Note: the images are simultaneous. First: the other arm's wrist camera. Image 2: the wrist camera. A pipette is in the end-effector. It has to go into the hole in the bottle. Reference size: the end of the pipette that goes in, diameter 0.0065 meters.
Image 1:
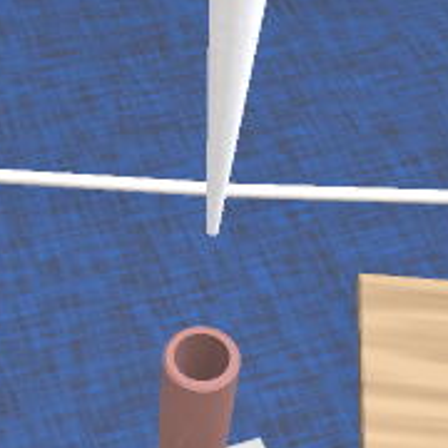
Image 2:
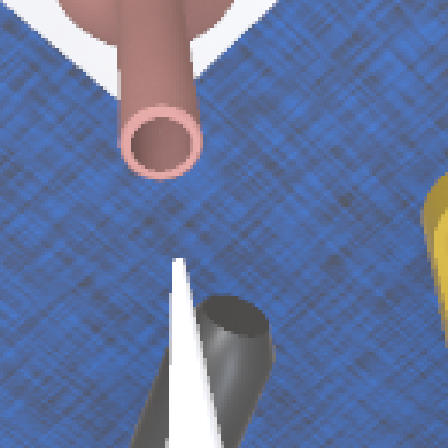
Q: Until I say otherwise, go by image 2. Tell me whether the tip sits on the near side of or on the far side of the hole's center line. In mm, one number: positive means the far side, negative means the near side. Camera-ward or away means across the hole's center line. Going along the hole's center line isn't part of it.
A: 0

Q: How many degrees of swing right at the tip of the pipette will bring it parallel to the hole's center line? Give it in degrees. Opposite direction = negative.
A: 0.0
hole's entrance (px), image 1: (201, 356)
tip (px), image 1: (212, 230)
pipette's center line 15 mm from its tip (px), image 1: (222, 132)
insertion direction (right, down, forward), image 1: [-0.05, 0.52, 0.85]
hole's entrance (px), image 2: (161, 144)
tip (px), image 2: (178, 263)
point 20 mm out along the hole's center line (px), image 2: (168, 230)
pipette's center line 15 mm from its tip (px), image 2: (186, 350)
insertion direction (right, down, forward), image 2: [-0.07, -0.41, 0.91]
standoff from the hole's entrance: 26 mm
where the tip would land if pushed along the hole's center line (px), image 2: (167, 146)
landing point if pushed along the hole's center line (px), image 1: (197, 360)
